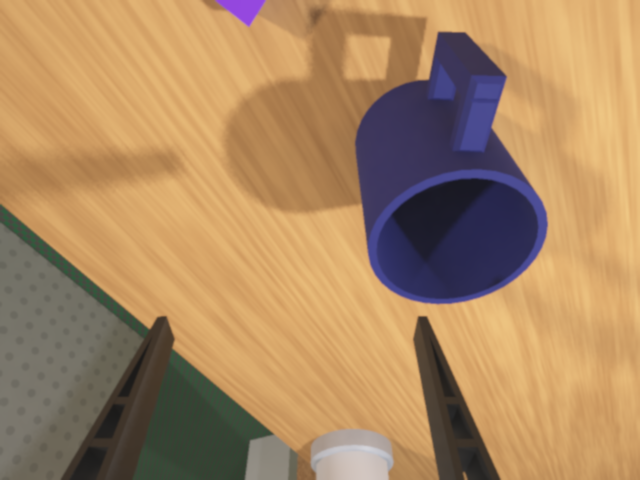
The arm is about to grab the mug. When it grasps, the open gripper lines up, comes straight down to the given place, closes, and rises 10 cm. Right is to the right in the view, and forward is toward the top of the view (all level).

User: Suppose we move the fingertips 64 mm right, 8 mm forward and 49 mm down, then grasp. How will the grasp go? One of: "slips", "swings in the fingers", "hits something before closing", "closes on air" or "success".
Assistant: success

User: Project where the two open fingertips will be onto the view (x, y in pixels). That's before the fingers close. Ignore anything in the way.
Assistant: (355, 220) and (555, 219)

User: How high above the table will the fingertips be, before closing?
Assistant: 80 mm

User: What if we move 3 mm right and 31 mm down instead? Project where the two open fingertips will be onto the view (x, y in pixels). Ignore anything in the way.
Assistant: (201, 263) and (410, 263)

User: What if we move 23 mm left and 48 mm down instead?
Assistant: (145, 236) and (339, 235)

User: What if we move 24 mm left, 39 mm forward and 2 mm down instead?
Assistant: (55, 232) and (345, 232)
